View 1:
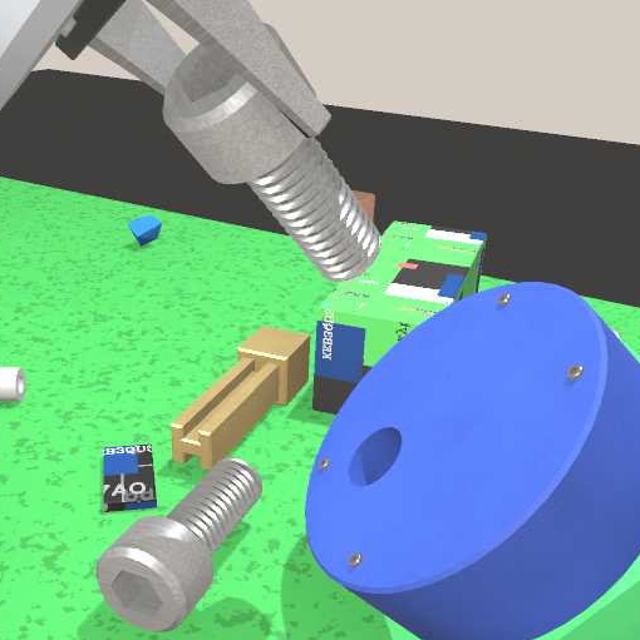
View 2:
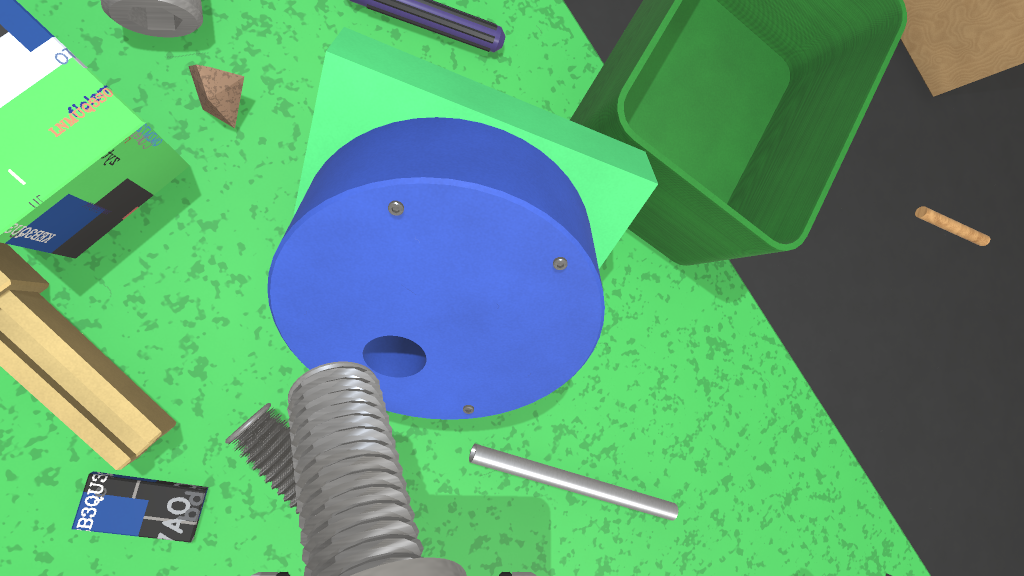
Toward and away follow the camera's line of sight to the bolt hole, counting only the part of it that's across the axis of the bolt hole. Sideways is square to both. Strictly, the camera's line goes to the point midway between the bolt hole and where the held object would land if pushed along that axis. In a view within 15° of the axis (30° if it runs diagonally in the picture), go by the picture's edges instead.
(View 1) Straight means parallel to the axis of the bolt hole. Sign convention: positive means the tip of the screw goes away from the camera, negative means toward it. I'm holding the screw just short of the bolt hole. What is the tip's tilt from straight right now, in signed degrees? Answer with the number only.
21
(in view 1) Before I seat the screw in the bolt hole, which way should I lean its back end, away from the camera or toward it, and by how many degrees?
Away from the camera, by 21 degrees.
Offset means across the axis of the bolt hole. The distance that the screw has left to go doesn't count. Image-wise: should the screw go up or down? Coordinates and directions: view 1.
Down
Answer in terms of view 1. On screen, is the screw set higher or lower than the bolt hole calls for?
higher
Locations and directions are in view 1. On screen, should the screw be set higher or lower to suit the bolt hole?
lower
